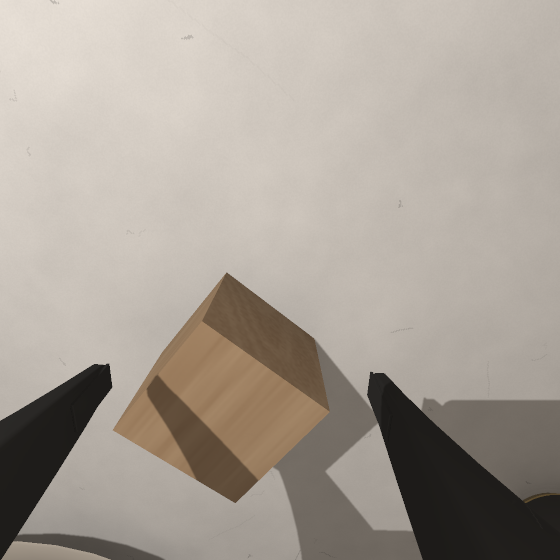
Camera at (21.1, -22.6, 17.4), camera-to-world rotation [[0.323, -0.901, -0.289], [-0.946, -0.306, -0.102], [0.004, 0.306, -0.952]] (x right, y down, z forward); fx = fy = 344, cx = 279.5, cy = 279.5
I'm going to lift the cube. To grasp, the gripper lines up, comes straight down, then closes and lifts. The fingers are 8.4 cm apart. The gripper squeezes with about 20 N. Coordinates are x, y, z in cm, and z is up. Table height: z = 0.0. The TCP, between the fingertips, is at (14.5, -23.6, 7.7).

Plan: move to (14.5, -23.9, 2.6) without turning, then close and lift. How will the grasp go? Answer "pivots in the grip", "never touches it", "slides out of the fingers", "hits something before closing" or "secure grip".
slides out of the fingers

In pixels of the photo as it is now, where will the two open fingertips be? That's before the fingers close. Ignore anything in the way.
(167, 316) and (347, 322)

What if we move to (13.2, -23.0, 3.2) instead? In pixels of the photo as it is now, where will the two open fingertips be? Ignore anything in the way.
(138, 341) and (321, 347)

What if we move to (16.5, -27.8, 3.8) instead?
(259, 313) and (454, 320)
